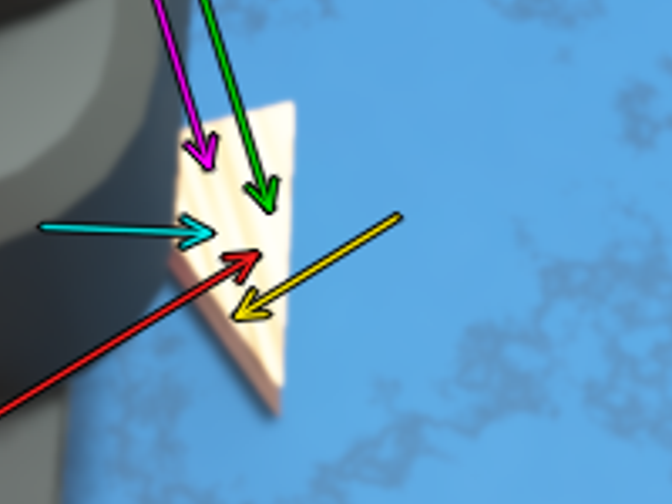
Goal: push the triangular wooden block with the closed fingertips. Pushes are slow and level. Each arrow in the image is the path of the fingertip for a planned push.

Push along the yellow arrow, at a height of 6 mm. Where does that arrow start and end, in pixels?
From [397, 217] to [237, 316]

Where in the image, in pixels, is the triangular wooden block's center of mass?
[227, 229]

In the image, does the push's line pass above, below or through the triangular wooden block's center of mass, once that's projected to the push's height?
Below it

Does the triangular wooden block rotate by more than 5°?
Yes.
